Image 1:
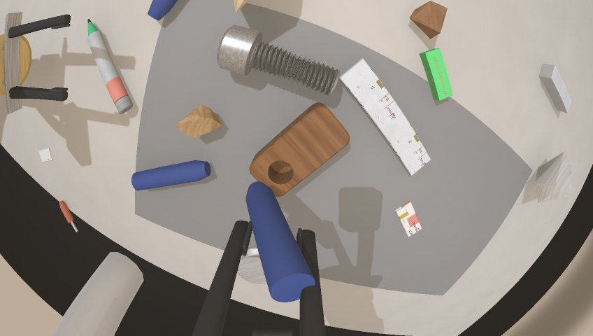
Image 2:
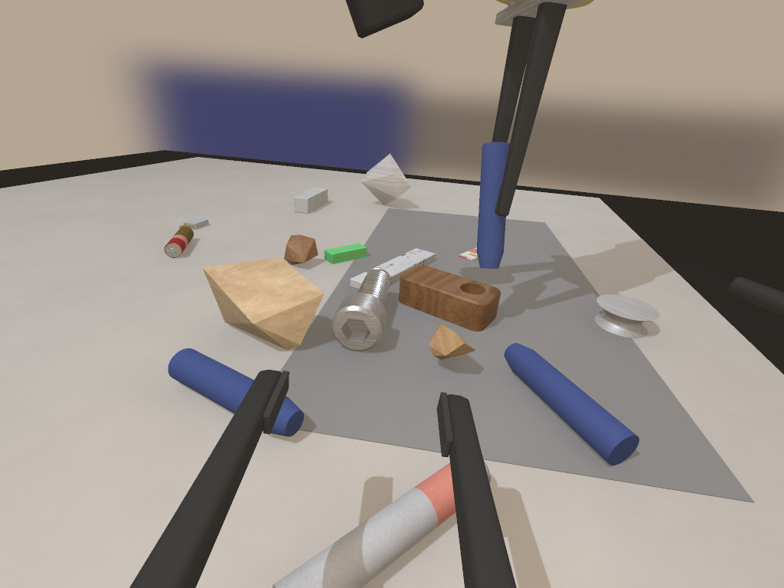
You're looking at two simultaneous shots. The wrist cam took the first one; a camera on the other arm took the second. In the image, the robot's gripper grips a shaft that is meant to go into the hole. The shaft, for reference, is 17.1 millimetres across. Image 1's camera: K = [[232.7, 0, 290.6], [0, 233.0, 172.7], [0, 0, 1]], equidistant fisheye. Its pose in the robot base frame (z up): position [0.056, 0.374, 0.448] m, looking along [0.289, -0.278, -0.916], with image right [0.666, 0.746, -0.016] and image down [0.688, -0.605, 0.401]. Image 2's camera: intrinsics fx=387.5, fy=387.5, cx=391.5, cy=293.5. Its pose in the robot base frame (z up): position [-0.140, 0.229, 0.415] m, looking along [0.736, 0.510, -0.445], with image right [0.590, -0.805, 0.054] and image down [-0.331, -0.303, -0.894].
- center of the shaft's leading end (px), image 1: (257, 189)
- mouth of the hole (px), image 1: (280, 172)
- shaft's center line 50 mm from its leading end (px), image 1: (275, 242)
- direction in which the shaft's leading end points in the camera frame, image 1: [-0.28, -0.41, 0.87]
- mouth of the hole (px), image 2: (472, 288)
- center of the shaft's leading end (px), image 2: (489, 267)
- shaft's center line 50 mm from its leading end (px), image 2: (493, 189)
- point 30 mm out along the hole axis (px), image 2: (479, 248)
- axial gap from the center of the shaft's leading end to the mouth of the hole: 21.6 mm
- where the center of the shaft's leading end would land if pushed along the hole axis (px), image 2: (483, 297)
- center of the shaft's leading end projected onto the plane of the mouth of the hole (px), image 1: (261, 175)
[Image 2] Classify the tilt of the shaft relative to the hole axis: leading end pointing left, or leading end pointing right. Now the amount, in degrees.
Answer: right, 6°
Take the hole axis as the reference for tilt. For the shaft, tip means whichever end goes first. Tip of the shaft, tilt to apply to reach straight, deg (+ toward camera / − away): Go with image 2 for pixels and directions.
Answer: -16°
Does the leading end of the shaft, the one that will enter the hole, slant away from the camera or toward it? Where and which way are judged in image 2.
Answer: toward
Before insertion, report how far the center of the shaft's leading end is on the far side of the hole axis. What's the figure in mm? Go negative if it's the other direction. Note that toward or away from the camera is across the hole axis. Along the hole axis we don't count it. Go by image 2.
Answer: -10.7
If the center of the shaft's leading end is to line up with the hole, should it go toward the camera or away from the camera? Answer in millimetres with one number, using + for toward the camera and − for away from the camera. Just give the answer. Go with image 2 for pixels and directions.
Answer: -10.7
